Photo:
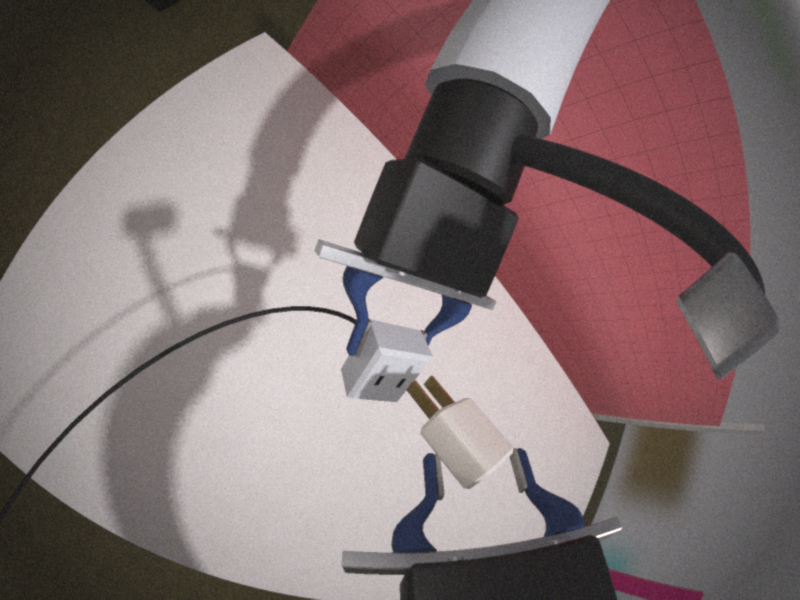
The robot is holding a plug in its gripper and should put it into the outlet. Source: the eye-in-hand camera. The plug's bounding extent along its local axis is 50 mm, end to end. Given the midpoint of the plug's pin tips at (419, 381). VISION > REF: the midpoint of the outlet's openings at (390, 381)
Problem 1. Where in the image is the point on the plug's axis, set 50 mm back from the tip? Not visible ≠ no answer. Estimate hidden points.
(491, 469)
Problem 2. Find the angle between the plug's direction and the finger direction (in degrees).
39 degrees
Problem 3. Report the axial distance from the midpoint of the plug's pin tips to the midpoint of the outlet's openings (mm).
14 mm
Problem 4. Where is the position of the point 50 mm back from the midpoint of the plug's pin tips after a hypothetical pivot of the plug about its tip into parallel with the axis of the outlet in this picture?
(462, 483)
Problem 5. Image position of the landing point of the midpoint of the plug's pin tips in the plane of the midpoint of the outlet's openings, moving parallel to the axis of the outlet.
(410, 359)
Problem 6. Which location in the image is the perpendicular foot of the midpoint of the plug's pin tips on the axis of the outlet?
(397, 404)
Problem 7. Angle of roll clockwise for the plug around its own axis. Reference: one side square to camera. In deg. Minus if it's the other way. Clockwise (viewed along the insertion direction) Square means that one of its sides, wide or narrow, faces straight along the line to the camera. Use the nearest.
-35
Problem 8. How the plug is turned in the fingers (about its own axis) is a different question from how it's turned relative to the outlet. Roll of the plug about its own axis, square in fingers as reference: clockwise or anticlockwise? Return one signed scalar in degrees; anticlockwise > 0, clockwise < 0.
-33
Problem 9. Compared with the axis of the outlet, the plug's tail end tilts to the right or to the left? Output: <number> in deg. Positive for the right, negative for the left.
+16
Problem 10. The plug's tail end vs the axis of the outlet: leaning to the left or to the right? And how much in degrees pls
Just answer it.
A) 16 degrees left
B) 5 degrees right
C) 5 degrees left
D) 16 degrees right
D
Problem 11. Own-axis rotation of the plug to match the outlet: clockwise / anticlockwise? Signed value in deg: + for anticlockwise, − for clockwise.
+3
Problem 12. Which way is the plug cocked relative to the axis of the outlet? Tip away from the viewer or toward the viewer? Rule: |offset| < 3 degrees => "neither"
Toward
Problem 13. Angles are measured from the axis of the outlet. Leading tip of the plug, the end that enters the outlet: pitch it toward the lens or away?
Away
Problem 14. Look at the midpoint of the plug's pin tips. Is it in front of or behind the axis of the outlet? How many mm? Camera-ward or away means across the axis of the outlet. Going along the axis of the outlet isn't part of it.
In front, 12 mm
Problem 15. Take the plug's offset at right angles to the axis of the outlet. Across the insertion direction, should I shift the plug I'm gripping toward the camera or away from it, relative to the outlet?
I should shift it away from the camera.
